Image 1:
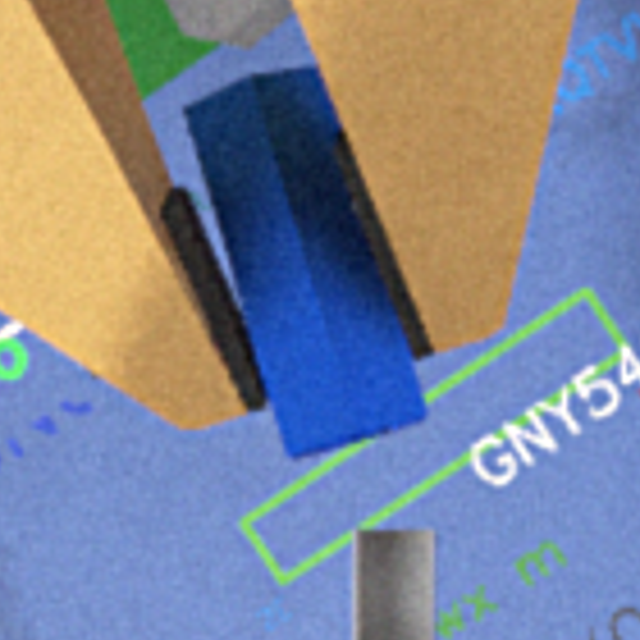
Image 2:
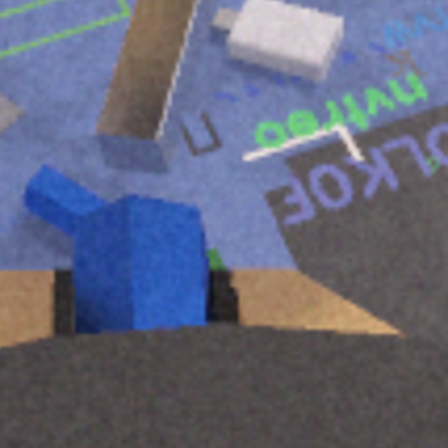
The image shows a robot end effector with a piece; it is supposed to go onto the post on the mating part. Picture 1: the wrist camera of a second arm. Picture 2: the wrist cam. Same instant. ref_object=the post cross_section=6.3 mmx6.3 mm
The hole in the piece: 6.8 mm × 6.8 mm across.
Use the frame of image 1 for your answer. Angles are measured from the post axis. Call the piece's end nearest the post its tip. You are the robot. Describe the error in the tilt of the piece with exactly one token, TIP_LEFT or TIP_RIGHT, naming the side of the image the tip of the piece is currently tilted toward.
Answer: TIP_RIGHT
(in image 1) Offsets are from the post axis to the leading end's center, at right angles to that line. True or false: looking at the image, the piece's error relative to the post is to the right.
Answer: False
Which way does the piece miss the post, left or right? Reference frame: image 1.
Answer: left
